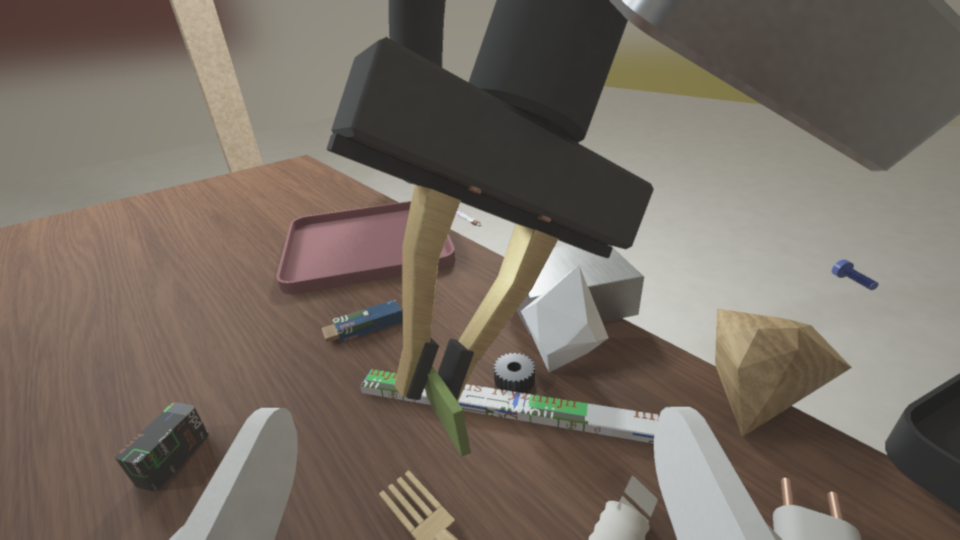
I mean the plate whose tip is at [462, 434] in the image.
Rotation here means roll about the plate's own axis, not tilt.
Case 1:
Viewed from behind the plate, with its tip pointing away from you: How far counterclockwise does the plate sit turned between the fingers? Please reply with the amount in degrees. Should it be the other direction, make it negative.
-31
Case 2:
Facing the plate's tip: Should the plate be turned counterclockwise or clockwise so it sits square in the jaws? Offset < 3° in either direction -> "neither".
clockwise
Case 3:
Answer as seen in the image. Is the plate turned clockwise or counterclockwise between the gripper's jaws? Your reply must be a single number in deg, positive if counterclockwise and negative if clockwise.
31
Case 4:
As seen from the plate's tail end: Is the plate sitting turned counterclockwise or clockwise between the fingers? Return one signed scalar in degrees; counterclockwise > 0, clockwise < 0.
-31
